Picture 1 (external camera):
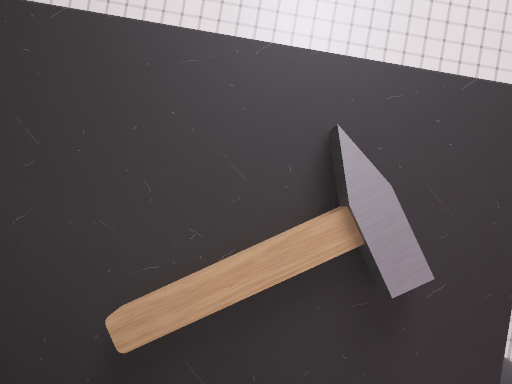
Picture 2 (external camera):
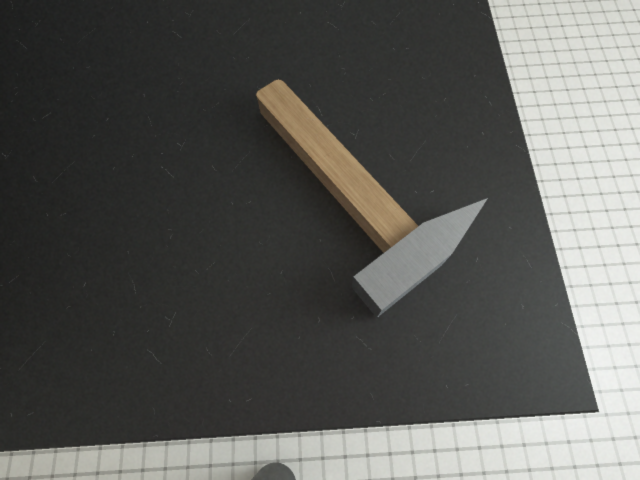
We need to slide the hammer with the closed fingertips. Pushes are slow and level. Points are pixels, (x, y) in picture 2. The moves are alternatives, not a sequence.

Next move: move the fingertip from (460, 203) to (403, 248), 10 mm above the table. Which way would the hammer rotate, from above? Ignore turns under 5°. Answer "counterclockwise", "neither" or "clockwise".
neither

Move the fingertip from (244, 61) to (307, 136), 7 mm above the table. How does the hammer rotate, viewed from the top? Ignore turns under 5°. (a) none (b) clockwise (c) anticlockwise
a

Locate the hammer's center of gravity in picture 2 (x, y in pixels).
(405, 250)

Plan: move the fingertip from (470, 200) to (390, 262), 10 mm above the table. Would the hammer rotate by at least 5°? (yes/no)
no

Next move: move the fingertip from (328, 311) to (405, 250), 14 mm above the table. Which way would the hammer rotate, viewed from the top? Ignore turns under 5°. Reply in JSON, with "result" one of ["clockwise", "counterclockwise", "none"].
{"result": "none"}
